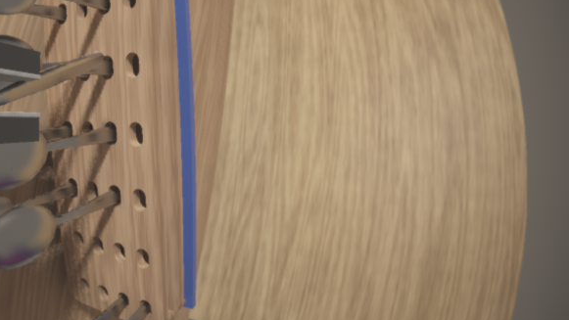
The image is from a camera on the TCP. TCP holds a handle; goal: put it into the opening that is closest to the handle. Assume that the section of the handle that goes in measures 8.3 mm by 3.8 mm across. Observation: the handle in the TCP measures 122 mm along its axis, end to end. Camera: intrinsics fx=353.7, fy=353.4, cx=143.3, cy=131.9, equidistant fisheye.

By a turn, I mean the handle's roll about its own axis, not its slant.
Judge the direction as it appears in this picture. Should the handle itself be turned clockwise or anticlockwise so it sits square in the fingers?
anticlockwise
